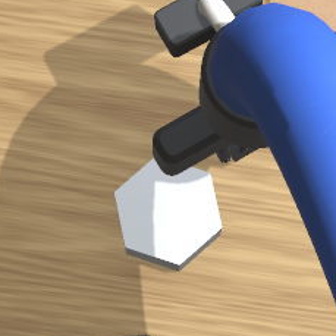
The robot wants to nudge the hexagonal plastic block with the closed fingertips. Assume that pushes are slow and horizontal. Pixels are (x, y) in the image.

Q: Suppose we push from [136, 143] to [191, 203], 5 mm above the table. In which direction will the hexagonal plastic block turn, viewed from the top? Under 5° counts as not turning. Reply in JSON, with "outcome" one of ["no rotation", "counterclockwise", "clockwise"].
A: {"outcome": "clockwise"}
